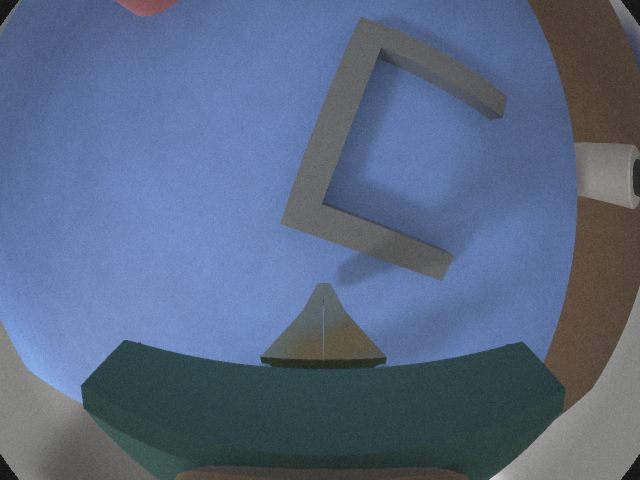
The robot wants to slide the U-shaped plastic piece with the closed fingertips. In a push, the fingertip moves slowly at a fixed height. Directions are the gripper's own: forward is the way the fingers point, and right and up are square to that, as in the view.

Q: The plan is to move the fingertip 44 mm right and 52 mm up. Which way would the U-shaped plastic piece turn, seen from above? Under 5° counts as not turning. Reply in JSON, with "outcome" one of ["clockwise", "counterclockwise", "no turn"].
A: {"outcome": "counterclockwise"}

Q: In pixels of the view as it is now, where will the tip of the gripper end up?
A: (397, 213)

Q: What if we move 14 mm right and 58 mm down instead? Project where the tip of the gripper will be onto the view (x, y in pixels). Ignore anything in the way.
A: (341, 356)
